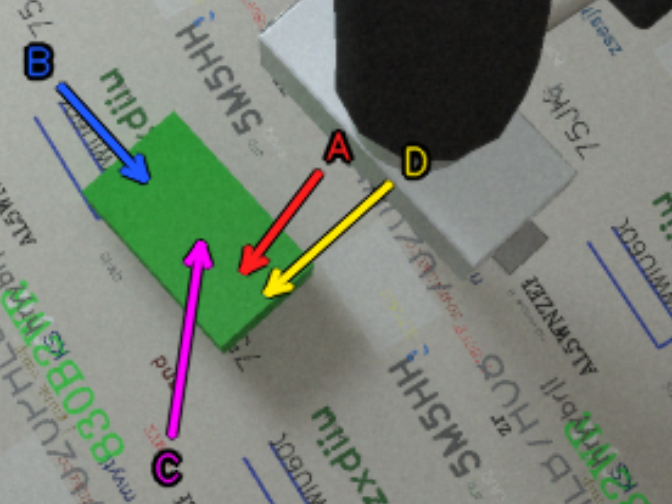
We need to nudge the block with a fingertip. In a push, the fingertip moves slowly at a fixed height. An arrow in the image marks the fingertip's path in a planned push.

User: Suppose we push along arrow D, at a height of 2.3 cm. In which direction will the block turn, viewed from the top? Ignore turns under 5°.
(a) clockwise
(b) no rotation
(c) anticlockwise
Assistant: a
